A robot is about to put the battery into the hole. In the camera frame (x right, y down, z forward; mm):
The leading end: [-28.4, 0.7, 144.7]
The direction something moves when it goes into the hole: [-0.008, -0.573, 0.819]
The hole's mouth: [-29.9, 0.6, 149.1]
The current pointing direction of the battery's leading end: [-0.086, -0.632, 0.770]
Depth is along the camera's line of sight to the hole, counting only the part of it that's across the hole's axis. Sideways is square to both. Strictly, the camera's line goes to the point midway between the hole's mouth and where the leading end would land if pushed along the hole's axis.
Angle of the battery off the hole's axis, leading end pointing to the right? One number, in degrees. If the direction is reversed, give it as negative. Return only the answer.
-6
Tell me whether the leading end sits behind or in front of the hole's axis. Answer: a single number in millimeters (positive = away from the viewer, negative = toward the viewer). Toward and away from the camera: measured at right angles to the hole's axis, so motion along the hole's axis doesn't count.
-2.8
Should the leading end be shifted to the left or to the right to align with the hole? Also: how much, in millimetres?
left, 0.7 mm
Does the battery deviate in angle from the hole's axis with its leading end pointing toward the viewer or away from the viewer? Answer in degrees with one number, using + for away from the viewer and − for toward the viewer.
-3
